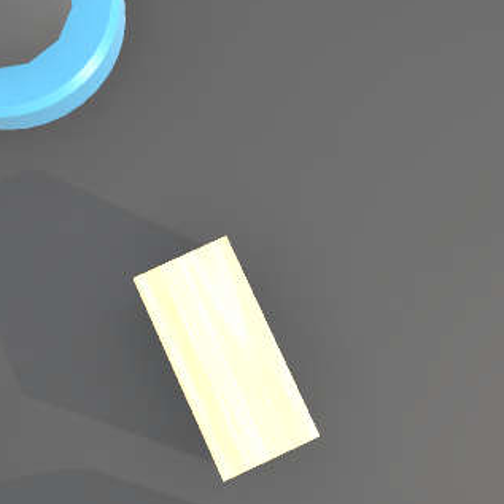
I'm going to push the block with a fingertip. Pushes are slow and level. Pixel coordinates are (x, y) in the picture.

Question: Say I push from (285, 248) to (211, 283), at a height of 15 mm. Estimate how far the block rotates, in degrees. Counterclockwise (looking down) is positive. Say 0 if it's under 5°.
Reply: 30
